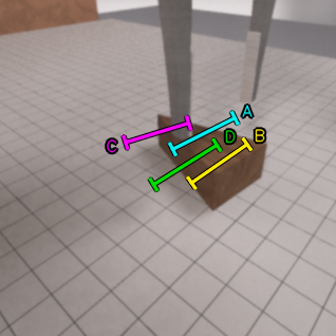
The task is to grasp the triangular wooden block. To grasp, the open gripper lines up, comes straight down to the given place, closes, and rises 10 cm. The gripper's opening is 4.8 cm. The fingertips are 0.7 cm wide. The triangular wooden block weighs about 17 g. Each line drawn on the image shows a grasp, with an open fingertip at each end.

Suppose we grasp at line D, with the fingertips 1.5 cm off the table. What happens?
A finger hits the triangular wooden block on the way in.
